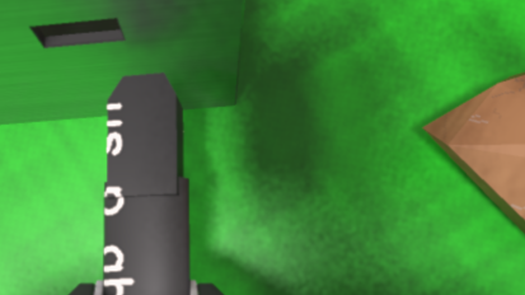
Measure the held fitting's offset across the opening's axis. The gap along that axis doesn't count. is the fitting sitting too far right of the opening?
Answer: yes
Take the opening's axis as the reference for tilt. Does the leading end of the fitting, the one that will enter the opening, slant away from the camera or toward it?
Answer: away
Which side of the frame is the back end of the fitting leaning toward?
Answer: Left
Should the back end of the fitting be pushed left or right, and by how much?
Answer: Right, 3.2°
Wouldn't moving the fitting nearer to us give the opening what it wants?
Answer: Yes
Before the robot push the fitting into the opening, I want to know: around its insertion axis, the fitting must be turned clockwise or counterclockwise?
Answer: Clockwise
